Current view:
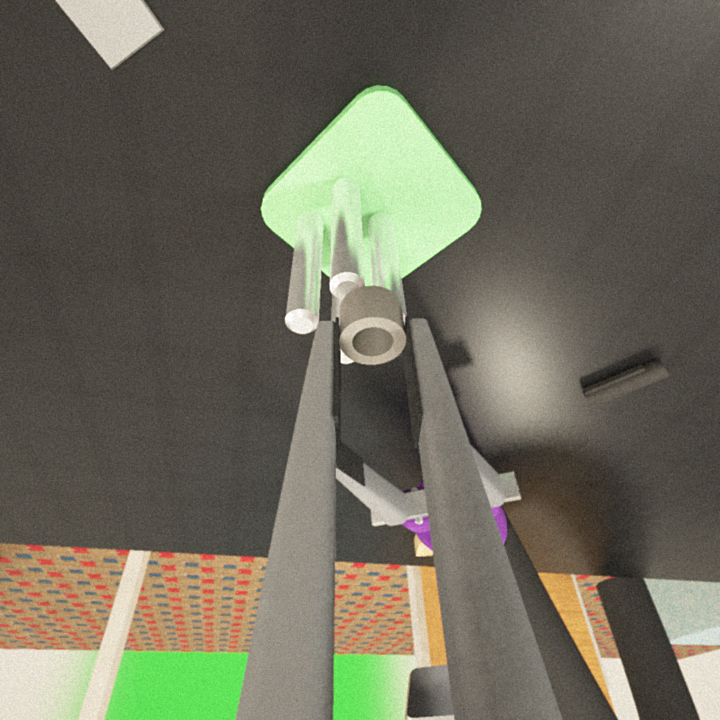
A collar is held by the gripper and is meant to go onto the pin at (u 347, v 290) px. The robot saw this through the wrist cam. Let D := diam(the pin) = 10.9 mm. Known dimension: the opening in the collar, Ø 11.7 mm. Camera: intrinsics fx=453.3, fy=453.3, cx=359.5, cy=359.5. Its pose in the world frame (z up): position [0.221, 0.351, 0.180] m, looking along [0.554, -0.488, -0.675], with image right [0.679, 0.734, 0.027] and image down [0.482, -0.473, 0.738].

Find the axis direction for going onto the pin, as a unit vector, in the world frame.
[0.00, 0.00, -1.00]
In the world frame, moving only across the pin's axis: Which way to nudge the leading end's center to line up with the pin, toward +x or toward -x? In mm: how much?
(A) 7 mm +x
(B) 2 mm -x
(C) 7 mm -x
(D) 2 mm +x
C
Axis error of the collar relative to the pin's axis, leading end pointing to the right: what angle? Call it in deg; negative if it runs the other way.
0
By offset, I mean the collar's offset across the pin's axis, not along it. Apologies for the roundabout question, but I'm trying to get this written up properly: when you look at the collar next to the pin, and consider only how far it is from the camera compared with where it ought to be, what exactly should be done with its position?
Move it closer to the camera
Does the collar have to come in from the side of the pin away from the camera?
Yes
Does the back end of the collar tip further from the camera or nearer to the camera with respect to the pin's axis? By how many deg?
0°
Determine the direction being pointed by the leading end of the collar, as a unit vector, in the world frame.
[0.00, 0.00, -1.00]
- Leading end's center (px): (370, 309)
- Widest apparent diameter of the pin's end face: 24 px
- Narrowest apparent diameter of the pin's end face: 19 px
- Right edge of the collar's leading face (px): (401, 308)
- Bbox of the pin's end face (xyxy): [335, 280, 359, 299]
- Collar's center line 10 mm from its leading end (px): (372, 332)
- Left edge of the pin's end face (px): (335, 290)
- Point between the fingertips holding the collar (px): (371, 334)
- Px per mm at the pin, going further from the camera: 2.6
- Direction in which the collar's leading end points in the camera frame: [-0.03, -0.74, 0.68]
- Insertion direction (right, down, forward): [-0.03, -0.74, 0.67]
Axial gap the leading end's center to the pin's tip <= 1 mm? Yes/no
No
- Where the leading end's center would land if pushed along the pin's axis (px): (369, 297)
